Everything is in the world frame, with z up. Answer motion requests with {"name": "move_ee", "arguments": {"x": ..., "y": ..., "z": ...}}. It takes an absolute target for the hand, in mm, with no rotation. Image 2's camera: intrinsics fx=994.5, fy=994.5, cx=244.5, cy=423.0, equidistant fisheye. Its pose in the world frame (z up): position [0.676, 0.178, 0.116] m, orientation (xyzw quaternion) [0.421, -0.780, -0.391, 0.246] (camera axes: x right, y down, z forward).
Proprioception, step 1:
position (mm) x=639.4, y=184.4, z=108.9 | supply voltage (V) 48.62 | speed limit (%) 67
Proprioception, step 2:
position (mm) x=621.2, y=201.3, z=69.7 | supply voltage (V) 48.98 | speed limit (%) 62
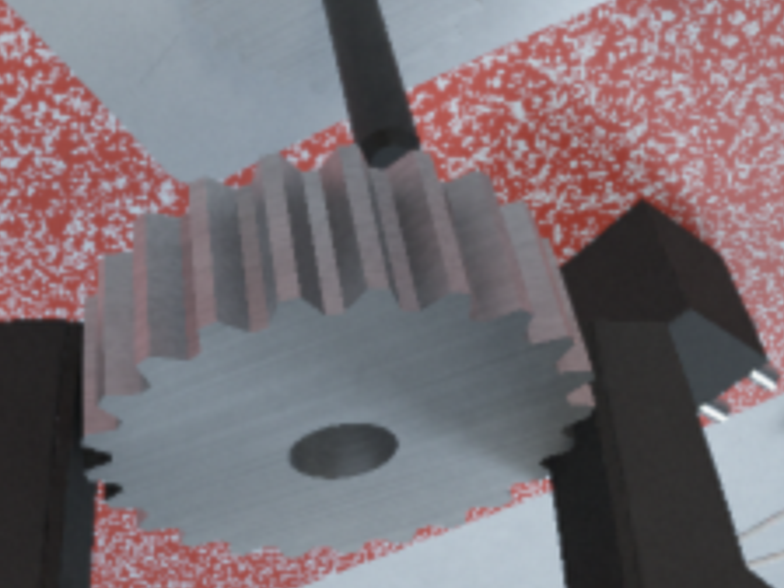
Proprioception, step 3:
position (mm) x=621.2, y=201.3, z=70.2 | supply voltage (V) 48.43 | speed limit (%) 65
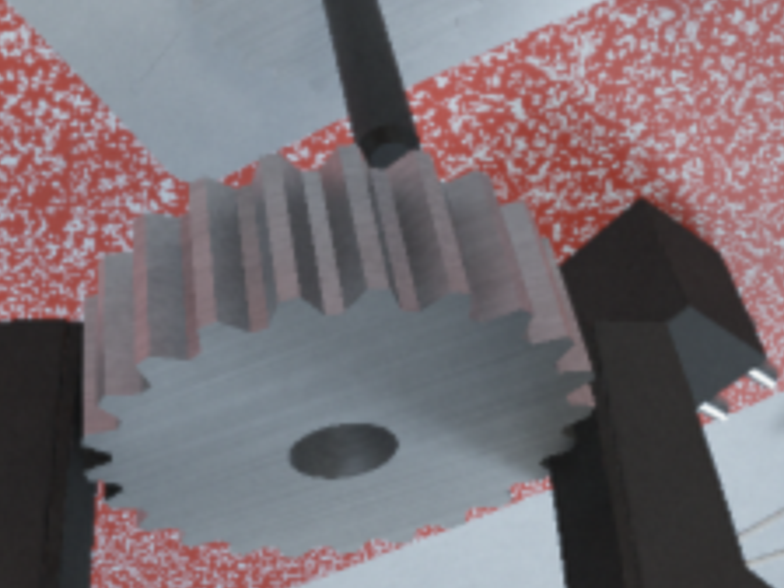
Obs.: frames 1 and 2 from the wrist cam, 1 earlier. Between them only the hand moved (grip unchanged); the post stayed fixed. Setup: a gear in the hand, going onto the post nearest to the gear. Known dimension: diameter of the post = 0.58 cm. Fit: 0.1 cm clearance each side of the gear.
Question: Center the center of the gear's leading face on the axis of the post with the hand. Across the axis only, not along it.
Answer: {"name": "move_ee", "arguments": {"x": 618.4, "y": 194.0, "z": 70.2}}

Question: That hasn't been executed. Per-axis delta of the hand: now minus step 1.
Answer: x=-18.2, y=16.9, z=-38.7
